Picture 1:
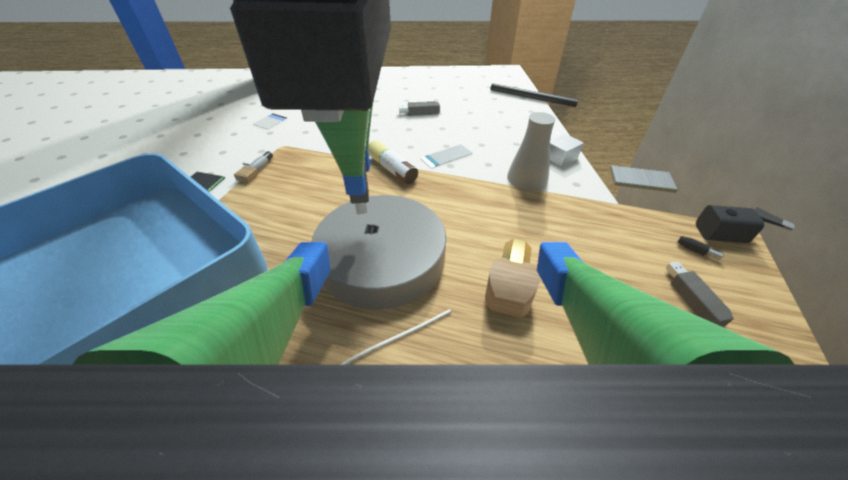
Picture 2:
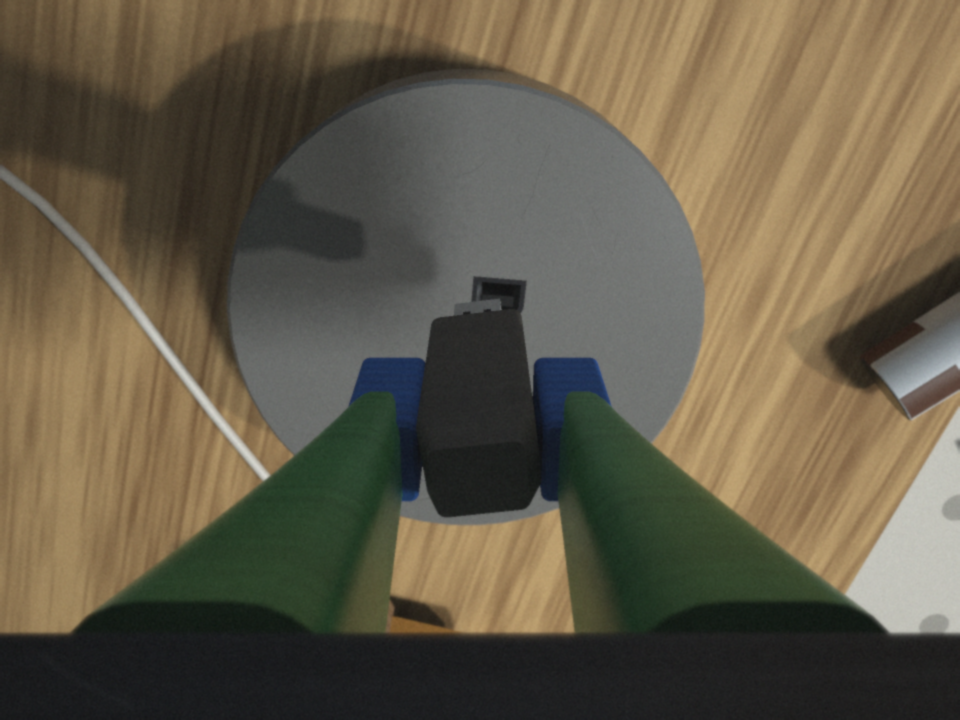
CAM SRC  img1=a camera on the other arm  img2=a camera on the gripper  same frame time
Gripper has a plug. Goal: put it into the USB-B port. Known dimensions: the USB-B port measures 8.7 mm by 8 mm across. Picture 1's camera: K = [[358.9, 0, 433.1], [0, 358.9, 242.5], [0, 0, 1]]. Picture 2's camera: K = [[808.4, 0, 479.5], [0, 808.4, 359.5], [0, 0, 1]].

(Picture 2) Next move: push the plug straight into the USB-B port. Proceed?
No. Roll the plug 12° clockwise, as seen from its back end. Shift the plug 4 mm to the right and 4 mm further from the camera. Then slide it straight in.

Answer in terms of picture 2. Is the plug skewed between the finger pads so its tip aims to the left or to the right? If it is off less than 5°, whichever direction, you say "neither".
neither
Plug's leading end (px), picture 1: (362, 210)
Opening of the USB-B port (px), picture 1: (372, 229)
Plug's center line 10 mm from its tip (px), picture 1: (360, 199)
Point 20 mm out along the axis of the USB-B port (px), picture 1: (369, 208)
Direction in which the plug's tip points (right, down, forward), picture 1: [-0.02, 0.71, 0.71]
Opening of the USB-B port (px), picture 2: (497, 301)
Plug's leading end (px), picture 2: (479, 320)
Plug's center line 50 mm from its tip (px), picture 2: (479, 470)
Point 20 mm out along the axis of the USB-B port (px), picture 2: (499, 339)
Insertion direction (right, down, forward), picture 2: [0.00, -0.41, 0.91]
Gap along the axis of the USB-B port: 21 mm
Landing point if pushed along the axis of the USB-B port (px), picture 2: (479, 281)
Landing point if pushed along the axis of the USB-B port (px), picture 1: (365, 232)

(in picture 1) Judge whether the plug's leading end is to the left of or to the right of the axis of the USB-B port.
Left

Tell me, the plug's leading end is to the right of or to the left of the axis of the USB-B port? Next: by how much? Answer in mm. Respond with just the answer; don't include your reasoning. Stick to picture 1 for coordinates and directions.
Left, 5 mm
